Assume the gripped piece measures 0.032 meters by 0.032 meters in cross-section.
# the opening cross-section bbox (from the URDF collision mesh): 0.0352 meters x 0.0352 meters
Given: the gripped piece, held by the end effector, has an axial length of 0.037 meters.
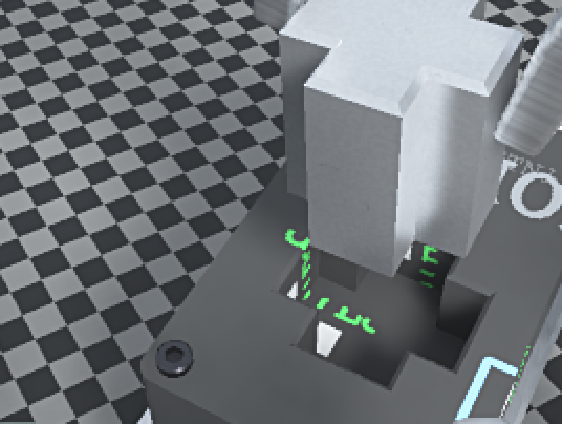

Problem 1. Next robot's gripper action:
Tilt the gripped piece's rear end 2° right, pivoting on its leading end. Shift the gripped piece 2 mm closer to the camera. Then slide it straight in.
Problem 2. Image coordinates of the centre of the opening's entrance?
(382, 290)
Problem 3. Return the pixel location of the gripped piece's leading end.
(390, 199)
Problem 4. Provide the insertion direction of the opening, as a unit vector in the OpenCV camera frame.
[0.03, 0.68, 0.73]
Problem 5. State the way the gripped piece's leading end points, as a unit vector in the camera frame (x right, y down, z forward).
[0.07, 0.70, 0.71]
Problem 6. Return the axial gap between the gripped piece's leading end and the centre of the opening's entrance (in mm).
24
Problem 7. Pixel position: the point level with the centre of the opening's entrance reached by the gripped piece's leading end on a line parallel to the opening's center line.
(381, 281)
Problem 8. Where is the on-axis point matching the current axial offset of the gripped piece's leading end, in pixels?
(392, 208)
